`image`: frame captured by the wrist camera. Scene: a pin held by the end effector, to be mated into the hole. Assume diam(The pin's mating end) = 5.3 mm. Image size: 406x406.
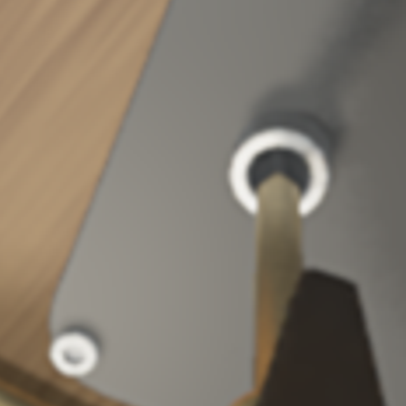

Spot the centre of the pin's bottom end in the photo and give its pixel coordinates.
(278, 175)

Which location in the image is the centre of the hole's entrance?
(278, 177)

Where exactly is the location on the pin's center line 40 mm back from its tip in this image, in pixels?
(280, 316)

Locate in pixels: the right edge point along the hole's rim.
(310, 182)

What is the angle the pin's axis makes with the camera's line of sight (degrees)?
20 deg

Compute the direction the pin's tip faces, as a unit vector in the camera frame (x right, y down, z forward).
[-0.03, -0.25, 0.97]

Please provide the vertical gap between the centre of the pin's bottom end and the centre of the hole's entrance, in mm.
0.2 mm

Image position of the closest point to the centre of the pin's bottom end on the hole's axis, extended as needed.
(278, 177)

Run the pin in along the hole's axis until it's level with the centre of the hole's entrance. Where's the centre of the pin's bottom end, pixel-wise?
(278, 175)

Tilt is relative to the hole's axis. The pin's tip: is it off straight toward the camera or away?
Away, by 4°.

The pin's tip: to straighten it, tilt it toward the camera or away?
Toward, by 4°.

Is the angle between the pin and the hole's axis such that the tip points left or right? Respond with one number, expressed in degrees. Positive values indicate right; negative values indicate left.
-4

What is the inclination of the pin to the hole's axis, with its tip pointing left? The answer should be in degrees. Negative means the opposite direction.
4

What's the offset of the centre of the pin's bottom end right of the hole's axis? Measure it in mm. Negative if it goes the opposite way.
-0.1

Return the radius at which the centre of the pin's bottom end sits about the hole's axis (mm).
0.3 mm
